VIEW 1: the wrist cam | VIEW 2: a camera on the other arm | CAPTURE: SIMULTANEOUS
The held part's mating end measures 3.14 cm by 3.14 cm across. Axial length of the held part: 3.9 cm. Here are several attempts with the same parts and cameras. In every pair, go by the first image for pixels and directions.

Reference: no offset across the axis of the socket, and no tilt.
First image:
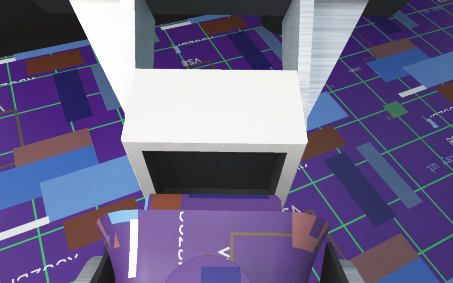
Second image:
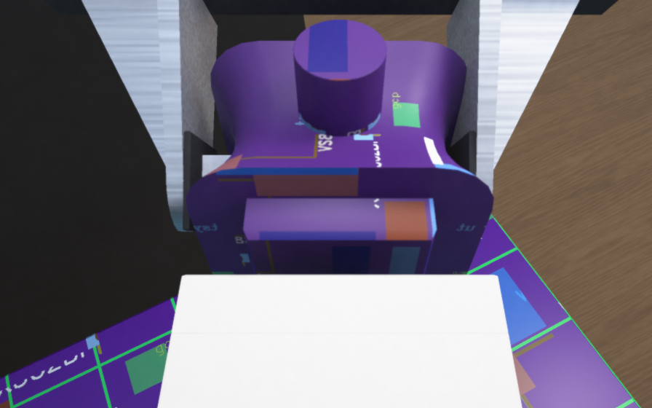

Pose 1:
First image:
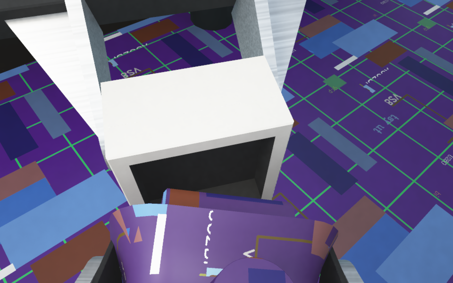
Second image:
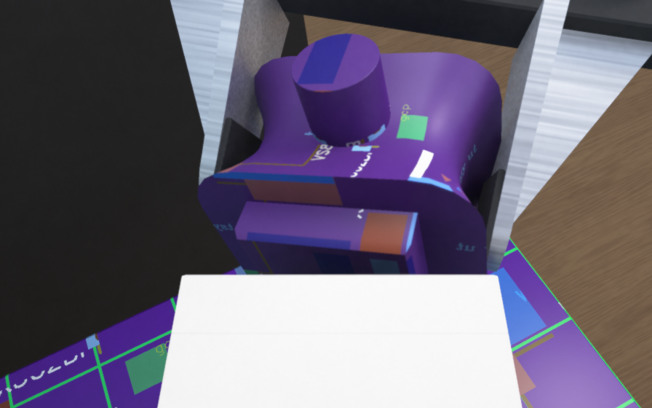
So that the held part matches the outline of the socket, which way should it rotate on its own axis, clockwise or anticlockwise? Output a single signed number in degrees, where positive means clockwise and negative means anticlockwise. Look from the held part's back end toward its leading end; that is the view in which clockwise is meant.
-13.0
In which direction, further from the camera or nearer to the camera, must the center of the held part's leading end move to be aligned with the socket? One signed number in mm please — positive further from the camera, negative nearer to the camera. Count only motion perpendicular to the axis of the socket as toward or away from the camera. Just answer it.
-2.1
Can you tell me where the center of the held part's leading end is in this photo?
(216, 218)
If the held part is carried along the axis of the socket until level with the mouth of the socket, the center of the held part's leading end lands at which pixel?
(208, 187)

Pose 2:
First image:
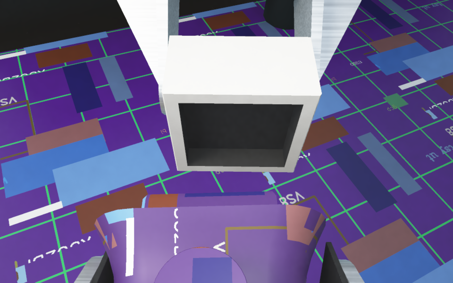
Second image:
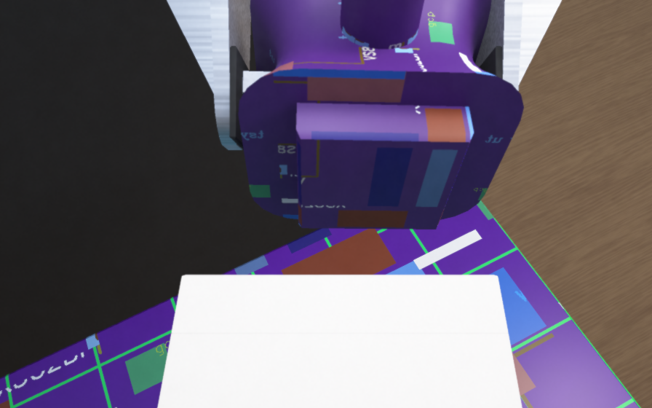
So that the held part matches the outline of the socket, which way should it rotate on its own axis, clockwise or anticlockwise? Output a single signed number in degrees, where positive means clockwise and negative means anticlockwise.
2.9
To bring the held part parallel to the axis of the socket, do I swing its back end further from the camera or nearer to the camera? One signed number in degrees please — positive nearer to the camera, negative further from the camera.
-2.2
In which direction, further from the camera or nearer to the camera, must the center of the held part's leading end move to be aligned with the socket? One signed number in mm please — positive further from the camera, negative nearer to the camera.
3.8
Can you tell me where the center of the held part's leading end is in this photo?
(213, 218)
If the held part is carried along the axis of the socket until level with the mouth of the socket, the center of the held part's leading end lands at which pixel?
(215, 132)

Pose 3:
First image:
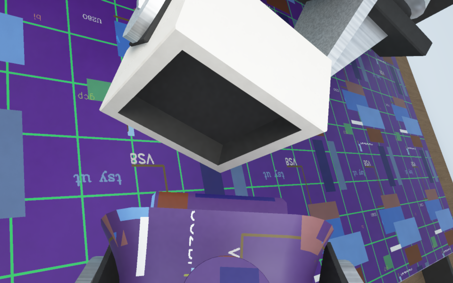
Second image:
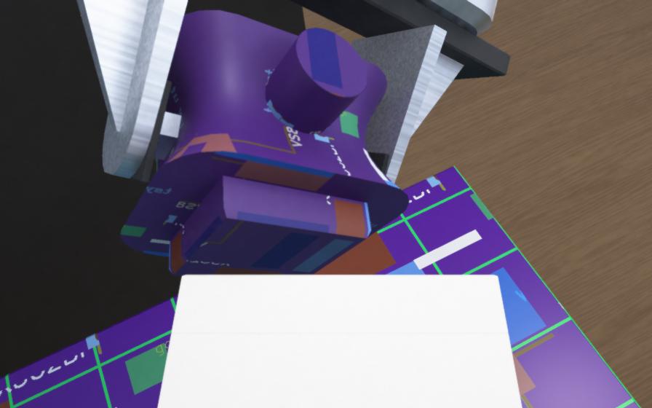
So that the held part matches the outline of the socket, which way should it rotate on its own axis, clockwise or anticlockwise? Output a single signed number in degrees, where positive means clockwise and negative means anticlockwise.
31.9
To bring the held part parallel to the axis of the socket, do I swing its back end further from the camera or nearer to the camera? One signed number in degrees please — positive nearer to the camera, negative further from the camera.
-5.3
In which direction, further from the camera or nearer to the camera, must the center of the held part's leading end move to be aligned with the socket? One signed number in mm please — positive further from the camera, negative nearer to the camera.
-14.5
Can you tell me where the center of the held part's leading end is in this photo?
(214, 218)
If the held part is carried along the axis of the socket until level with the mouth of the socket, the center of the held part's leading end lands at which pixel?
(229, 153)

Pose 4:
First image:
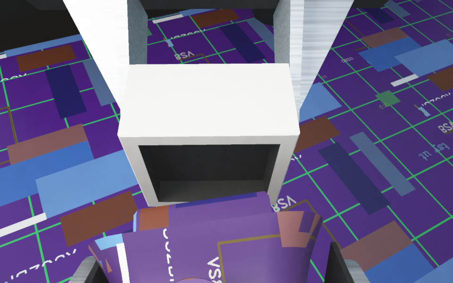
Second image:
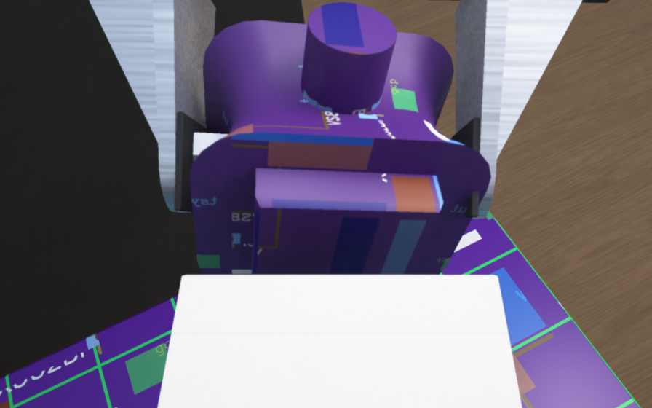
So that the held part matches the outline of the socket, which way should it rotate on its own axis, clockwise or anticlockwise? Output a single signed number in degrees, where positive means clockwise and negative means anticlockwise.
8.7
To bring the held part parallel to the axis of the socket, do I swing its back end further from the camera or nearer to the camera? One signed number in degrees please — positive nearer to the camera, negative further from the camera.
3.7
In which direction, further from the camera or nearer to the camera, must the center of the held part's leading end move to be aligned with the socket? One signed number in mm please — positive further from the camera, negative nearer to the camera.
2.2
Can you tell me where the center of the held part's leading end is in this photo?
(211, 218)
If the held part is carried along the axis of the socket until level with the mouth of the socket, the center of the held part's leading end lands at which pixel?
(211, 173)

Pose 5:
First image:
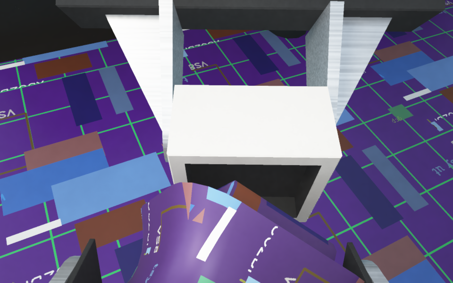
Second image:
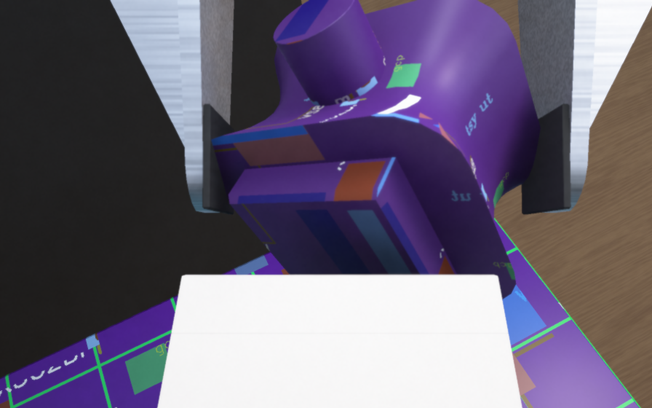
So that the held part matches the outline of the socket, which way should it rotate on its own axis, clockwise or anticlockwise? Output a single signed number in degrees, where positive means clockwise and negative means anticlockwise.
-28.5
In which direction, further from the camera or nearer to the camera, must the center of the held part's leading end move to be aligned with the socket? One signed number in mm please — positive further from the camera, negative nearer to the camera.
6.6
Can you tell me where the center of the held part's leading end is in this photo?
(253, 222)
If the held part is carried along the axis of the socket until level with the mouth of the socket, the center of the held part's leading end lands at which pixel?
(251, 184)
